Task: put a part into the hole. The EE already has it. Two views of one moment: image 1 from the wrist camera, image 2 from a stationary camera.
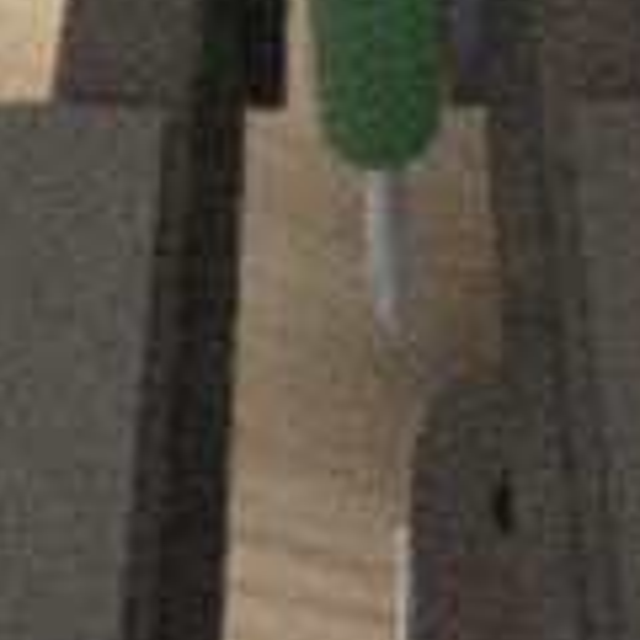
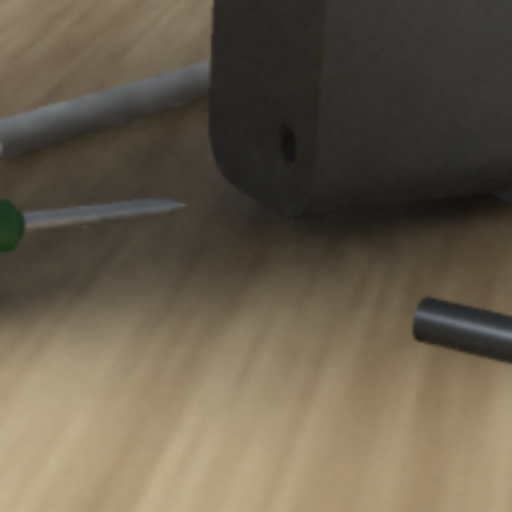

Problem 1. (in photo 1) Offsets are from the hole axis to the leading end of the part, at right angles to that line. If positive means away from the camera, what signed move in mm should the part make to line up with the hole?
-2 mm
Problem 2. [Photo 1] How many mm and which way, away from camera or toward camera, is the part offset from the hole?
2 mm away from the camera.
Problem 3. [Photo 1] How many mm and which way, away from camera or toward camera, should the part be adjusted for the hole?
2 mm toward the camera.
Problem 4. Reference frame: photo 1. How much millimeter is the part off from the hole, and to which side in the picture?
12 mm to the left
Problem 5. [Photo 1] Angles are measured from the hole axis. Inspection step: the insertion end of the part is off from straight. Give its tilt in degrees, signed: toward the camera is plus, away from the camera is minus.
-2°
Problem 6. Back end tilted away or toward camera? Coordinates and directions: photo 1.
toward
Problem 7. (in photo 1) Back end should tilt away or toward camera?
away
